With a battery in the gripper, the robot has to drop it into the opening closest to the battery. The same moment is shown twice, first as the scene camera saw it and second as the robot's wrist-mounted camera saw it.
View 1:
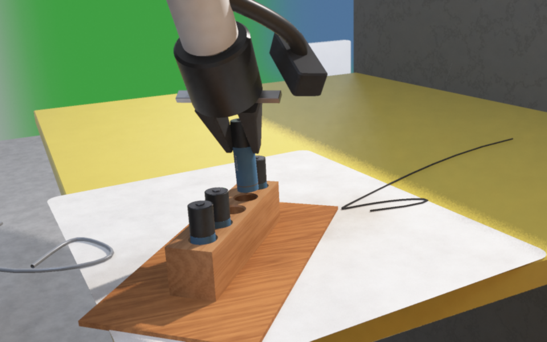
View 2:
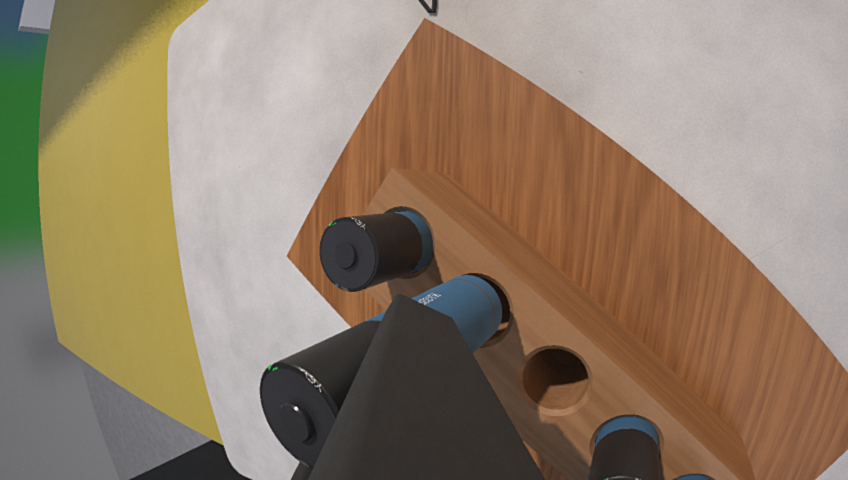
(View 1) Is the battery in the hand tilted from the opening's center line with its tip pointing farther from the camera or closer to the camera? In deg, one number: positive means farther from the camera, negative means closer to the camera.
-1.4
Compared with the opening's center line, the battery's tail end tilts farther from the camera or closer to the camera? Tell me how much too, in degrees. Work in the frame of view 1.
1.4 degrees farther
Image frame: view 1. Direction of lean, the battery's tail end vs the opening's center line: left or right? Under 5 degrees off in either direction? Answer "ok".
ok
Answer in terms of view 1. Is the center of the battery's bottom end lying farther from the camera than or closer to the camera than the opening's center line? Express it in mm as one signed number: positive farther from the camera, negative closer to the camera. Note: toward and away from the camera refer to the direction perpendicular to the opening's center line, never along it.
0.2
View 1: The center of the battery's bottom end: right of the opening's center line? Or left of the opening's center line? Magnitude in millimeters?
2.8 mm right
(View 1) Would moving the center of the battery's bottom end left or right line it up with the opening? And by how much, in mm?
2.8 mm left
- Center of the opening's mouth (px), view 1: [245, 197]
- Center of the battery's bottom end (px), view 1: [248, 189]
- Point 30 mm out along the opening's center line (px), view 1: [243, 168]
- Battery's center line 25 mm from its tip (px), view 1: [245, 165]
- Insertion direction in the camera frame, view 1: [0.04, 0.95, 0.30]
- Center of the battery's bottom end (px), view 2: [469, 309]
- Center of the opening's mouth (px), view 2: [476, 311]
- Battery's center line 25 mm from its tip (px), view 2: [429, 336]
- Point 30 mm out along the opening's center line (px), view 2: [434, 341]
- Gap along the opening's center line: 7.6 mm
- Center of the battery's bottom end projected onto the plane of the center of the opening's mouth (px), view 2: [478, 303]
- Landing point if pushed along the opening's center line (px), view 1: [248, 196]
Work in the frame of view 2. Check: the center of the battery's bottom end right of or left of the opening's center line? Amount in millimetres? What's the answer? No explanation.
0.6 mm right
